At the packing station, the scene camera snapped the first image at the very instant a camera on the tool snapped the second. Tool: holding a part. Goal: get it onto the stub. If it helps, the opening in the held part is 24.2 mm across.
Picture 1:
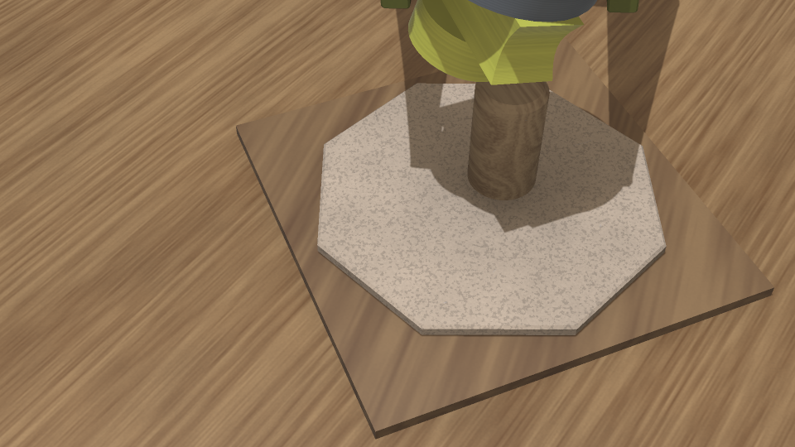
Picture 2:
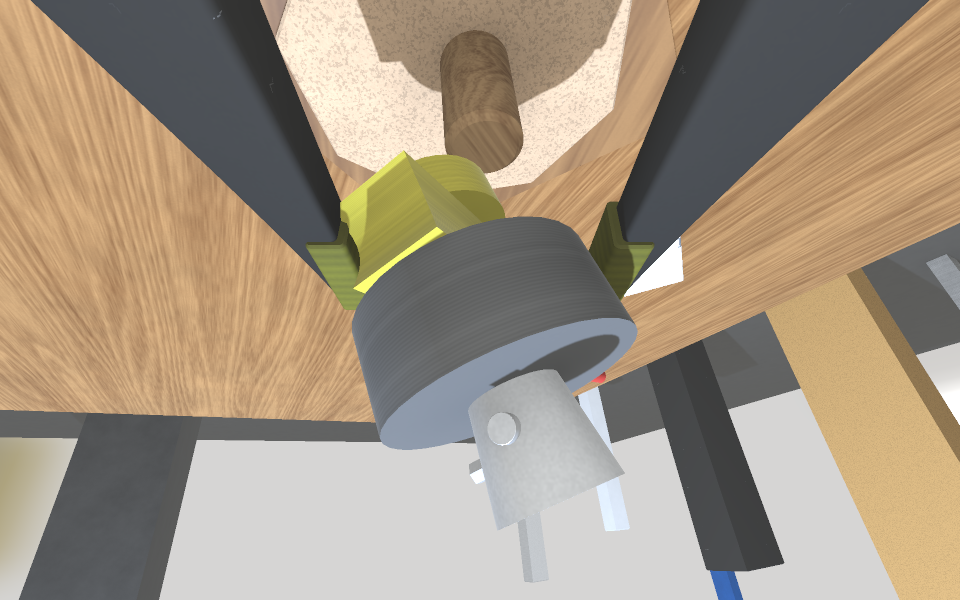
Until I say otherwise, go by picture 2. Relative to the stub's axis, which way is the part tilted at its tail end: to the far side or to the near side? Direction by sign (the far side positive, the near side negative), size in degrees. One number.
0
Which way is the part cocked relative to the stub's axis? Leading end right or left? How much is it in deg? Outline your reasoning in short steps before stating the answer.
Leading end at [430, 204]
50 mm back along its center line: [504, 371]
If it were straight, that would be at [437, 387]
The difference has a component of 67.9 px right
At about 4.77 px/mm, that's 67.9 / 4.77 = 14.2 mm
Its tail end leans asin(14.2 / 50) = 16° that way, so its leading end points left
Answer: 16° left
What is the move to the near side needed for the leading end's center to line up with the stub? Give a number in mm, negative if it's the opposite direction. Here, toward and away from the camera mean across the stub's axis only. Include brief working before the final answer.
Picture 2: leading end at [430, 204], stub at [484, 149]
Picture 1: leading end at [462, 42], stub at [512, 84]
Let g be the gap along the axis, d the offset away from picture 2's camera, and s the offset to the right in picture 2
s ≈ -15.9 mm
In picture 2 it looks 11.8 mm out along the axis: 0.66 g + 0.75 d + 0.07 s = 11.8
In picture 1 it looks 10.2 mm out along the axis: 0.76 g - 0.64 d + 0.03 s = 10.2
Solving: g = 16.4 mm, d = 2.8 mm
Answer: 2.8
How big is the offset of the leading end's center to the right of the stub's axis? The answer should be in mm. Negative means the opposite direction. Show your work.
Leading end at [430, 204], stub at [484, 149]
Gap along the axis ≈ 16.4 mm
Pushed straight on, it lands at [429, 161]
Its miss has a component of 56.3 px left
Scale that way ≈ 3.54 px/mm
Offset = 56.3 / 3.54 = 15.9 mm
Answer: -15.9
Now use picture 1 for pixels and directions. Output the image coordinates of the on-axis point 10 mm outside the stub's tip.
[516, 58]
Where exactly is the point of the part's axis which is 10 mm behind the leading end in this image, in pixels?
[474, 15]
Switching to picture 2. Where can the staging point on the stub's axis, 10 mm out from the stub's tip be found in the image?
[488, 175]
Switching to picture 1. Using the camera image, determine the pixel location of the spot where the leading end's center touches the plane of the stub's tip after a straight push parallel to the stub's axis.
[458, 86]
